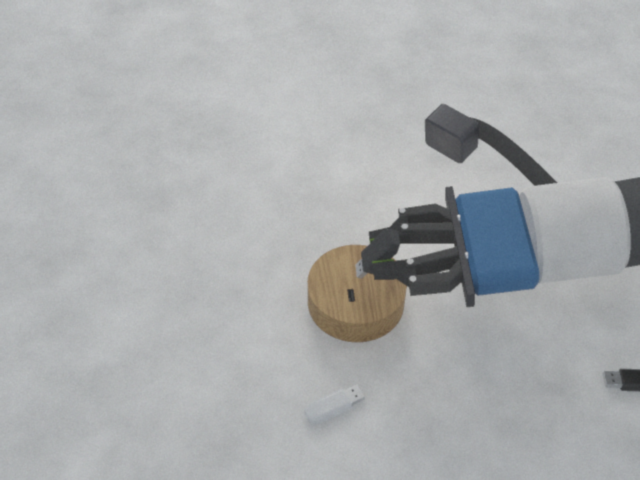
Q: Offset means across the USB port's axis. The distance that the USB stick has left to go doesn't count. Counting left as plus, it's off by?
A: -4.6 mm
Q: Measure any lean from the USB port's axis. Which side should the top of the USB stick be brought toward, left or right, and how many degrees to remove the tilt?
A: Left, 31°
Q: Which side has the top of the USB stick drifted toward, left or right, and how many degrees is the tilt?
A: Right, 31°
